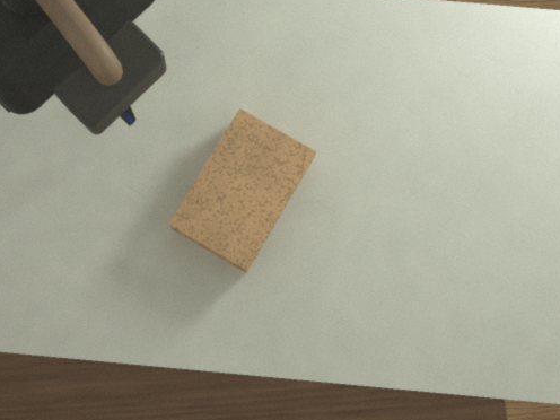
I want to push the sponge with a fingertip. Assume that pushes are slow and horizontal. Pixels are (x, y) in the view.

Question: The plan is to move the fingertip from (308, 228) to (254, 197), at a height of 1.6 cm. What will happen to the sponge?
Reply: It slides along with almost no turn.
